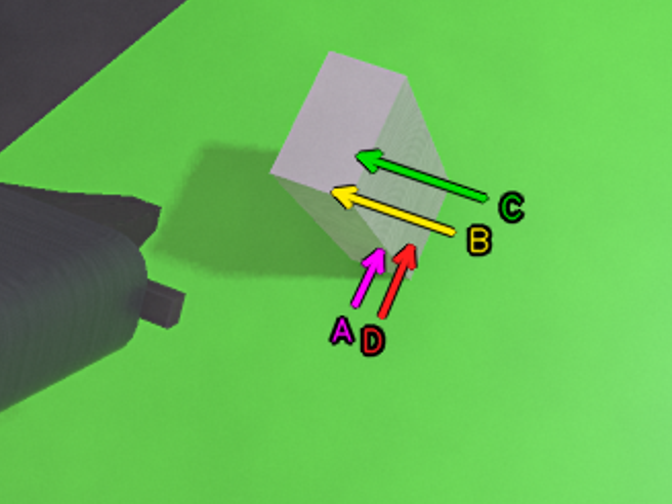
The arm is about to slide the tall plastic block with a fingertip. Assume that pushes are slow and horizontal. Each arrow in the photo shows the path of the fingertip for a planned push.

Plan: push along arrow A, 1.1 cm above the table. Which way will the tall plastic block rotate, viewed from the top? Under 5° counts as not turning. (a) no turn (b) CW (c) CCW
a
